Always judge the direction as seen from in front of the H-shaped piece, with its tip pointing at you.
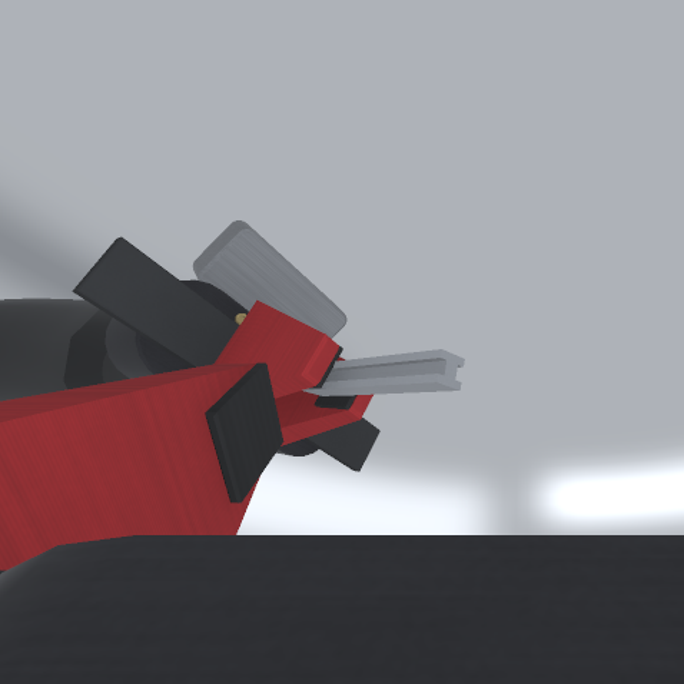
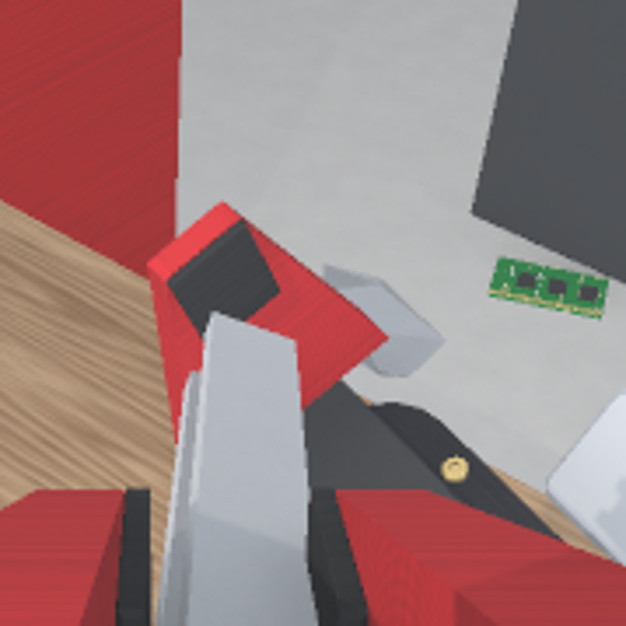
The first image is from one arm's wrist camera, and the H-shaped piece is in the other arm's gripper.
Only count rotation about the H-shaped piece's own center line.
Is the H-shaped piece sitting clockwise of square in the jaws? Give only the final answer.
no

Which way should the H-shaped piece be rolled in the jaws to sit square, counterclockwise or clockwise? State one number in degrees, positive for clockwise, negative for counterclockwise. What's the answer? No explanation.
+19
